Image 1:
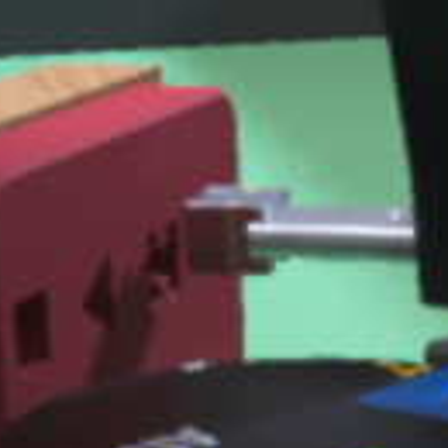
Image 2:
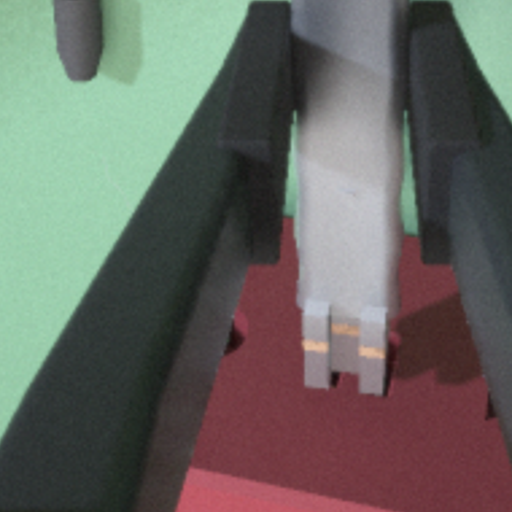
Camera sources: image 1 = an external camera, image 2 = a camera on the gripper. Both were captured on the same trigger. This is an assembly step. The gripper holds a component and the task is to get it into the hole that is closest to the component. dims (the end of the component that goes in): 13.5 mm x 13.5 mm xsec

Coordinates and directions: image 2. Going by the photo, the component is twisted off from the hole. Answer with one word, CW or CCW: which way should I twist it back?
CW

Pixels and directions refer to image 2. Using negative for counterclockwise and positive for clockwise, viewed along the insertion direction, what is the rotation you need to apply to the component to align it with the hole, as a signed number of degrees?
+6°

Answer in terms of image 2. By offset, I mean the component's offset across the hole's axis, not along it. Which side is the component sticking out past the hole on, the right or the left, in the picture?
left

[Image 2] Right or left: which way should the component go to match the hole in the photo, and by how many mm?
Right, 2 mm

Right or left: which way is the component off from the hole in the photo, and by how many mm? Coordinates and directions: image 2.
Left, 2 mm

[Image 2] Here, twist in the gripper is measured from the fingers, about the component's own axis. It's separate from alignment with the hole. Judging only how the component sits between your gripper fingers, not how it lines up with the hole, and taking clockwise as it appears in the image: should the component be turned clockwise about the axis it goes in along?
No

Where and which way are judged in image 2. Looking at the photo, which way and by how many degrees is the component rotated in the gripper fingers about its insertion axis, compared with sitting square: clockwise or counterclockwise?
clockwise, 7°

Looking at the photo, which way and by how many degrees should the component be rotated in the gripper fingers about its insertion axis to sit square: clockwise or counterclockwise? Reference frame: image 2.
counterclockwise, 7°

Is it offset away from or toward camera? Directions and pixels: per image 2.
Toward

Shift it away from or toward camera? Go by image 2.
Away
